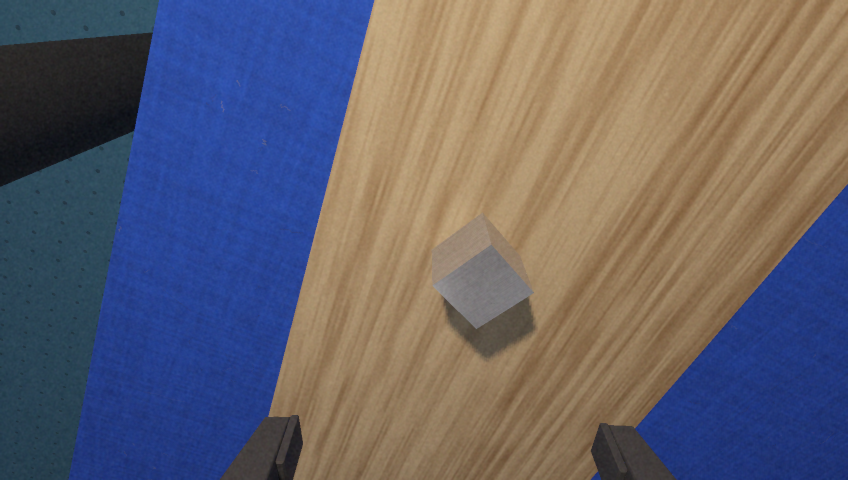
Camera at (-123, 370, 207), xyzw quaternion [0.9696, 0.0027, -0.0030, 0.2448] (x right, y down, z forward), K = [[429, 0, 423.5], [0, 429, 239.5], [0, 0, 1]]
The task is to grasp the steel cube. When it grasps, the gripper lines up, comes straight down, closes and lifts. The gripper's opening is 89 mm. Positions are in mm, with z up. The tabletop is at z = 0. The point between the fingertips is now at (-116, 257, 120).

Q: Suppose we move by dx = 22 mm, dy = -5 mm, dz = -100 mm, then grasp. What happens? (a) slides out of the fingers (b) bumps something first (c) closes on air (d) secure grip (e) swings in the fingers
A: d

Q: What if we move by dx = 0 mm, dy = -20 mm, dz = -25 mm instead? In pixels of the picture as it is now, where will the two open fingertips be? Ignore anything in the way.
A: (325, 406) and (561, 412)

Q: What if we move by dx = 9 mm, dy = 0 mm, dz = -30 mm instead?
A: (347, 357) and (590, 363)
